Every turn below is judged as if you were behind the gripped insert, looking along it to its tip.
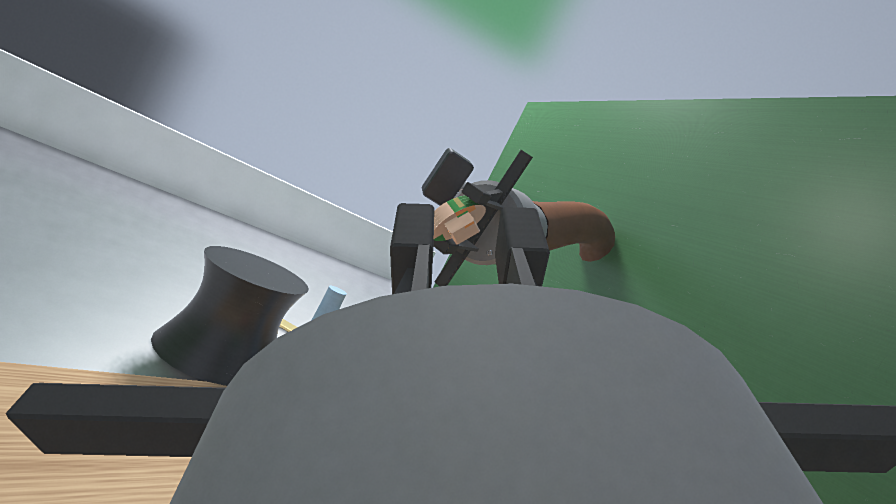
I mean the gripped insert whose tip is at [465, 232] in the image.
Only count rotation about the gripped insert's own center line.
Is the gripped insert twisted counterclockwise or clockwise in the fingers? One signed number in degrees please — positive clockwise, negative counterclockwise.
-30
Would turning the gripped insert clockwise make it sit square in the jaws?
yes
